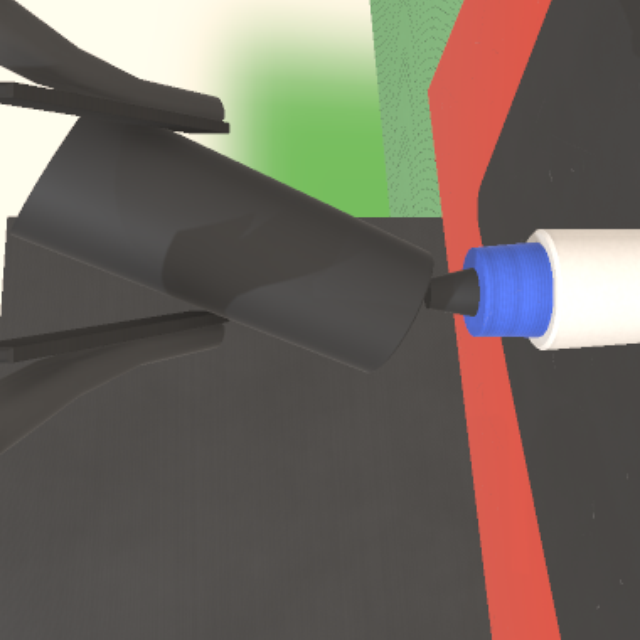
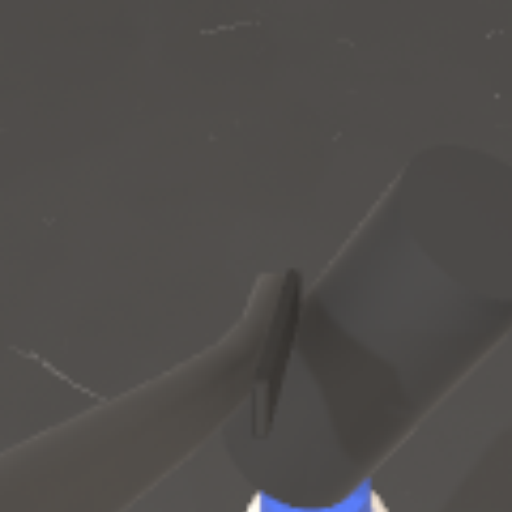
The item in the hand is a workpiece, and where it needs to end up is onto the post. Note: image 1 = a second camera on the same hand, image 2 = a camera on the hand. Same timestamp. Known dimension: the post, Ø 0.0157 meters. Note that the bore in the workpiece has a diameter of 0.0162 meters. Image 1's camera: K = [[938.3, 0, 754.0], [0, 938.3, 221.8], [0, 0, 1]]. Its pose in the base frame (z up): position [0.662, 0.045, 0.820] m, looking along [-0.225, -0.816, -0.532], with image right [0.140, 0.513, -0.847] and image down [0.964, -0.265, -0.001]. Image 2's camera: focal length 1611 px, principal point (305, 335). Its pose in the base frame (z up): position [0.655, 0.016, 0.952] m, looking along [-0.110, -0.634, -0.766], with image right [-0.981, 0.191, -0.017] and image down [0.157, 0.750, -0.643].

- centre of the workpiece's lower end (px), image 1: (399, 311)
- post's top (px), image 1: (427, 293)
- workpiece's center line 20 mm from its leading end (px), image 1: (266, 254)
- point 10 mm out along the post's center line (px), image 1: (358, 296)
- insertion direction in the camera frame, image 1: [0.85, 0.00, 0.53]
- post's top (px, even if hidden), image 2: (314, 451)
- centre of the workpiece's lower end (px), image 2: (293, 439)
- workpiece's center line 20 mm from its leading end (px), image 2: (366, 355)
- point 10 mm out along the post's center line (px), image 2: (313, 403)
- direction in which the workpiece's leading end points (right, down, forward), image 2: [-0.43, 0.53, 0.73]
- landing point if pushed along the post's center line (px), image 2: (294, 460)
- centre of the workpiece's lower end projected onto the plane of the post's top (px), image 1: (429, 310)
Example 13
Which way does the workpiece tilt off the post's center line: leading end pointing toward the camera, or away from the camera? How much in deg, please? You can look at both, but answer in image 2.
5° away
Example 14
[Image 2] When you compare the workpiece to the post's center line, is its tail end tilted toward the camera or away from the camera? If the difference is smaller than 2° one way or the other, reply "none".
toward
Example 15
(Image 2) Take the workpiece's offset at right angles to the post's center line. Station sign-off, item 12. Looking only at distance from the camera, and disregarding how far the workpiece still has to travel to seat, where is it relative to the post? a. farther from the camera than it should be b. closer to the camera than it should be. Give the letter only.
b
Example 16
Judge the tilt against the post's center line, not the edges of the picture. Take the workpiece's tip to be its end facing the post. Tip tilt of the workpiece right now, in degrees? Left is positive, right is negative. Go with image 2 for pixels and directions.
+26°
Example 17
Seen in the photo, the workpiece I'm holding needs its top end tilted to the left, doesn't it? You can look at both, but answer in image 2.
Yes
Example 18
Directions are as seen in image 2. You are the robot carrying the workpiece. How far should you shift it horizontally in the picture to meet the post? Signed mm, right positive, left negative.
+2.6 mm
